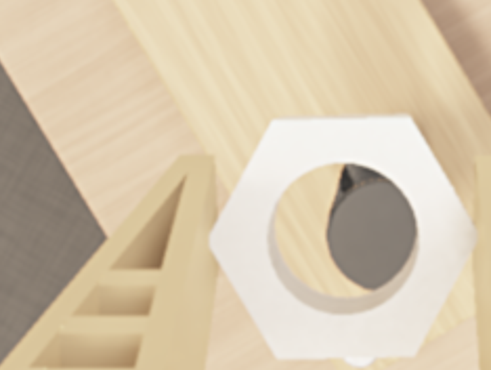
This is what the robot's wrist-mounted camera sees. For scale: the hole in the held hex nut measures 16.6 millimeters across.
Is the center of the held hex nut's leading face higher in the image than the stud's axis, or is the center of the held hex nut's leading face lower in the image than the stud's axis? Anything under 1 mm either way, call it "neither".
higher

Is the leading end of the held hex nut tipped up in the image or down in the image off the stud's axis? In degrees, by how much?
down, 3°

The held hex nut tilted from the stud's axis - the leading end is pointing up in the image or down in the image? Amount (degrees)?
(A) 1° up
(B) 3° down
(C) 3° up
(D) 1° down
B

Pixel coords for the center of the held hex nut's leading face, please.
[346, 225]

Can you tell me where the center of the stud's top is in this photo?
[383, 236]

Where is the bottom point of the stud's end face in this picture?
[383, 290]

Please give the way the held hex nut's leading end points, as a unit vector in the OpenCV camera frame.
[0.01, 0.02, 1.00]

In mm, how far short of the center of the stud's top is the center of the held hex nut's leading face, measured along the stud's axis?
Hard to tell when looking along the axis: about 17 to 40 mm. A side view would help.

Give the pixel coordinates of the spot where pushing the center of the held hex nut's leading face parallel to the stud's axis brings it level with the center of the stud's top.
[353, 190]

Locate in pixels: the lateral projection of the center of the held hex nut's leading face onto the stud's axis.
[381, 278]

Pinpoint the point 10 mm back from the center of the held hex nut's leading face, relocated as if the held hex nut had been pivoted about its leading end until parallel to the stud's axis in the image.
[343, 239]
